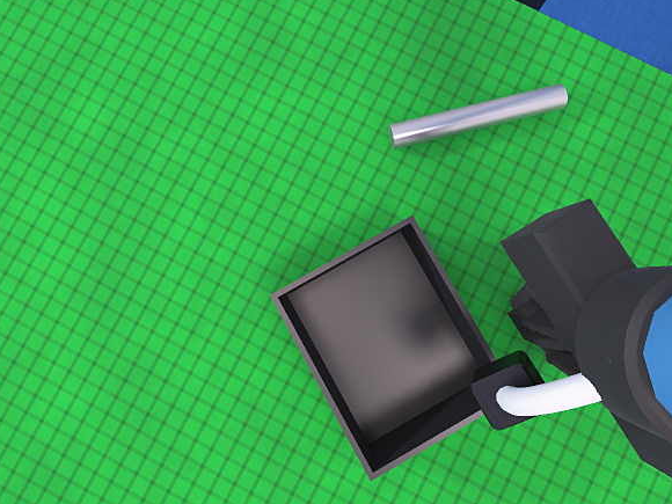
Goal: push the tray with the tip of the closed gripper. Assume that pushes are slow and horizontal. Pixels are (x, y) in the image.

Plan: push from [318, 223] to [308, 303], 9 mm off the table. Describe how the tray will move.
It slides, and turns counterclockwise by about 25° (seen from above).

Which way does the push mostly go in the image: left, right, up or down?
down
